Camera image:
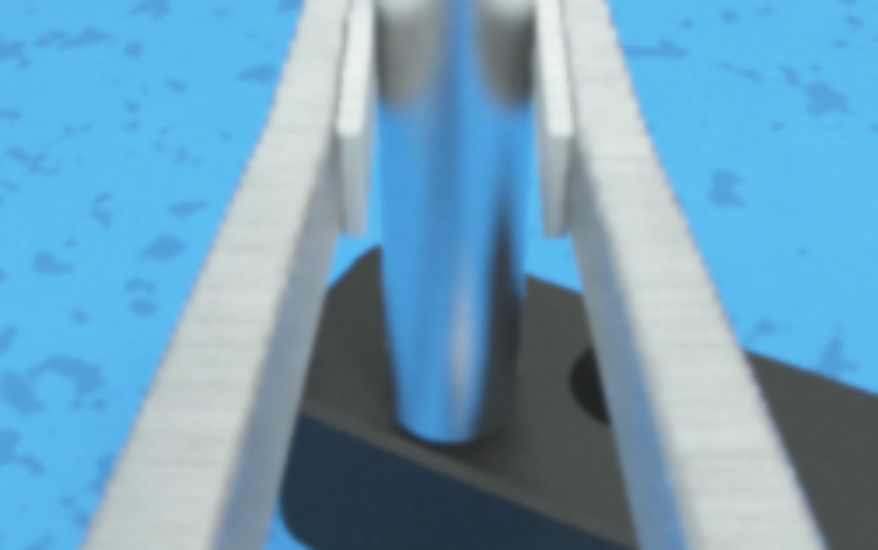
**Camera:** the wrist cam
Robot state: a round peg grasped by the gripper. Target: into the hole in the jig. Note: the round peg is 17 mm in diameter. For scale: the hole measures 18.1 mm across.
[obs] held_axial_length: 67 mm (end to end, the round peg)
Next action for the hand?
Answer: Shift the round peg 23.8 mm to the right and 6.2 mm further from the camera. Then push it straight in.
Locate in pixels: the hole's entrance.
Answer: (637,382)
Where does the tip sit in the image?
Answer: (453,393)
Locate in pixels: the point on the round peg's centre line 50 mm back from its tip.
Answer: (455,65)
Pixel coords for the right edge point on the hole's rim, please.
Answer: (704,385)
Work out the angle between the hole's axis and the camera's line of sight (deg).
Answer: 45 deg
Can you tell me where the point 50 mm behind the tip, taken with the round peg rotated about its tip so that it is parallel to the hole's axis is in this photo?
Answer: (455,65)
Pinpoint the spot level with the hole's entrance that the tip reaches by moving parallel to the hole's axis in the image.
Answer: (453,404)
